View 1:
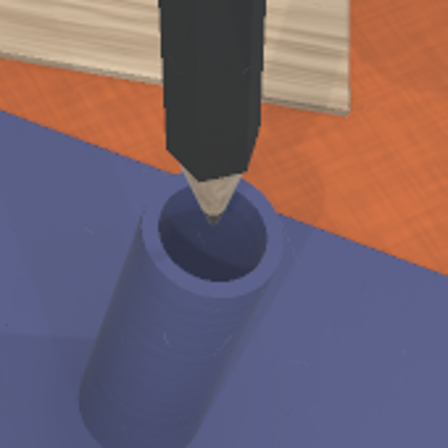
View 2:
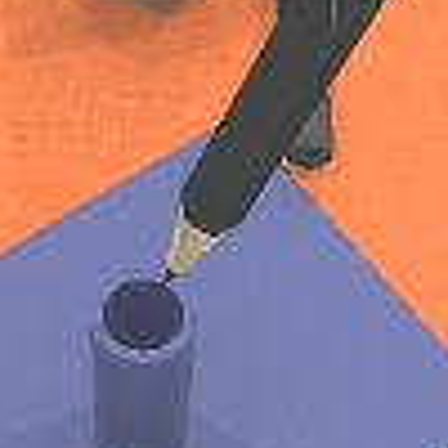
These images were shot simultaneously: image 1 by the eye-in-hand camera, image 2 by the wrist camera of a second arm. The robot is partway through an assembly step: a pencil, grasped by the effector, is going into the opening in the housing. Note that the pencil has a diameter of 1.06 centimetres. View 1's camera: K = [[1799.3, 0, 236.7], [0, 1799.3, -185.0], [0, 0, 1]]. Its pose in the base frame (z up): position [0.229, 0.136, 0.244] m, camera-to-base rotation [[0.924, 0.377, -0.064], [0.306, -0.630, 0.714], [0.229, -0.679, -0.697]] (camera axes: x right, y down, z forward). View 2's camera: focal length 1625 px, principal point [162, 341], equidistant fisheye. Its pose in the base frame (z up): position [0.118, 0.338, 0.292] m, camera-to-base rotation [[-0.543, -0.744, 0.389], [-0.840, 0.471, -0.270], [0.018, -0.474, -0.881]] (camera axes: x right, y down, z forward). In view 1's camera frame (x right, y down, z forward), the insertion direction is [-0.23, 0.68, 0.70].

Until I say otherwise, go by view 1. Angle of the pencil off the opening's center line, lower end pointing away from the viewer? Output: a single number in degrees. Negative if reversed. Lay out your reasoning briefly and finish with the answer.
Lower end at [213, 221]
30 mm back along its center line: [213, 114]
If it were straight, that would be at [273, 78]
The difference has a component of 50.3 px toward the viewer
At about 7.38 px/mm, that's 50.3 / 7.38 = 6.8 mm
Its rear end leans asin(6.8 / 30) = 13° that way, so its lower end points away from the viewer
Answer: 13
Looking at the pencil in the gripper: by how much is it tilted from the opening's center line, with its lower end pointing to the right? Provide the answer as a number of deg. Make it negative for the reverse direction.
9
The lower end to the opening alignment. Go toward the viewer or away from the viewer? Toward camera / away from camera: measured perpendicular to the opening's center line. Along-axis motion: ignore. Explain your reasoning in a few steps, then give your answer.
View 1: lower end at [213, 221], opening at [213, 231]
View 2: lower end at [165, 281], opening at [143, 314]
Let g be the gap along the axis, d the offset away from view 1's camera, and s the offset to the right in view 1
s ≈ -0.4 mm
In view 1 it looks 1.1 mm out along the axis: 0.55 g + 0.84 d = 1.1
In view 2 it looks 5.6 mm out along the axis: 0.49 g - 0.47 d + 0.74 s = 5.6
Solving: g = 8.2 mm, d = -4.0 mm
Answer: away
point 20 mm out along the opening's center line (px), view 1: [250, 143]
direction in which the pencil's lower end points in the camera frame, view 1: [-0.01, 0.57, 0.82]
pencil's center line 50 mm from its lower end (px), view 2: [268, 113]
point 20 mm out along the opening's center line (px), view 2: [144, 253]
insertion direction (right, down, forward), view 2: [-0.02, 0.47, 0.88]
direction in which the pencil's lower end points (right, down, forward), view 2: [-0.29, 0.45, 0.85]
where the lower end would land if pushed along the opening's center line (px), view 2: [164, 305]
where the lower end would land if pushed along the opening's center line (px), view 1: [198, 255]
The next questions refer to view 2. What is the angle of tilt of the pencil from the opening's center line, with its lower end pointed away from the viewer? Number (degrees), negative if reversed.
0
